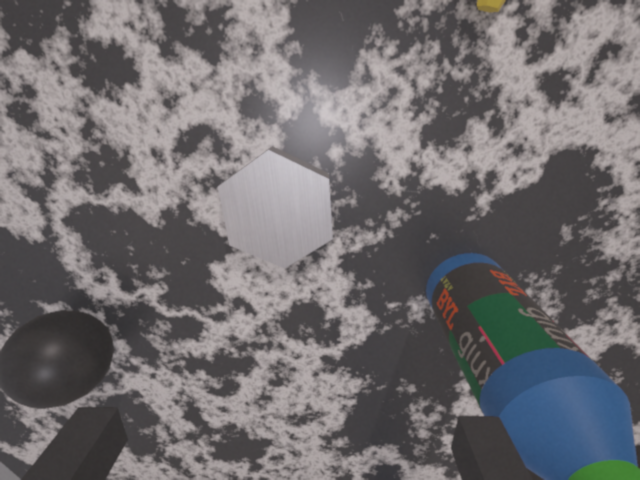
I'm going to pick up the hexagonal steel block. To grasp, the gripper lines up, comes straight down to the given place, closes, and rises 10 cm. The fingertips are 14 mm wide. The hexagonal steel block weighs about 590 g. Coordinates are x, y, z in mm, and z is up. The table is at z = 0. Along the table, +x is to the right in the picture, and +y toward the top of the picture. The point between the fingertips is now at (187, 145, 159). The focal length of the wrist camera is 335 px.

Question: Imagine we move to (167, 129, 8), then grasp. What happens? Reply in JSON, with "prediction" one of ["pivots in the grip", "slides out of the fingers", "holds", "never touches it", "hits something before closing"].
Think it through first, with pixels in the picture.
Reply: Open fingertips: (217, 251) and (350, 253)
Their height above the table: 8 mm
Way in: clear.
The fingers overlap it by 9 mm from their tips.
They meet a corner or a slope.
That's too steep for friction to hold.
Answer: {"prediction": "slides out of the fingers"}
